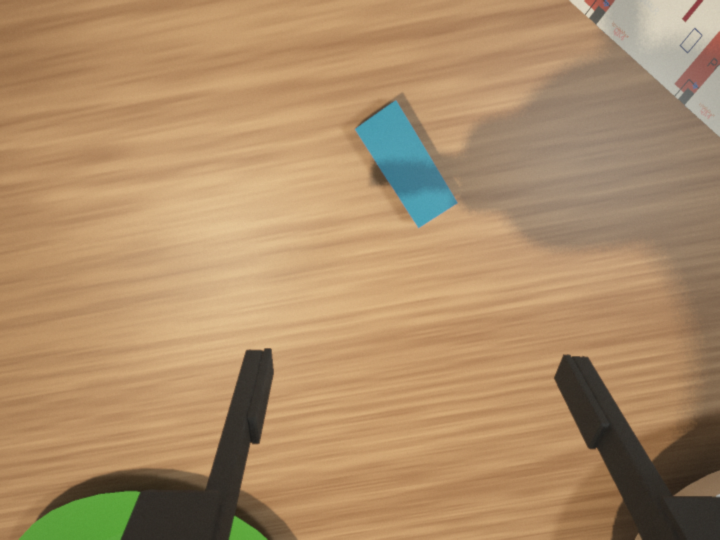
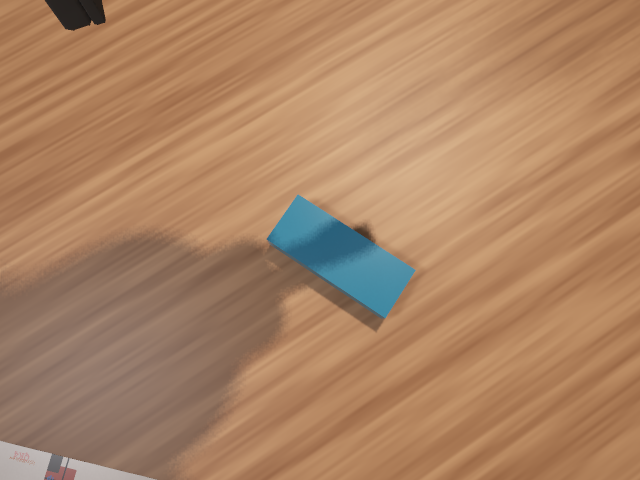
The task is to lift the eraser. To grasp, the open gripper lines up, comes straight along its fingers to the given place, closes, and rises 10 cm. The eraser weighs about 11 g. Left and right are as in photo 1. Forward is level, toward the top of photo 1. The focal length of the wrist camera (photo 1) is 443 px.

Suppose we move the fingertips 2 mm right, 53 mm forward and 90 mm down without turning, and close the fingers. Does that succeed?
No
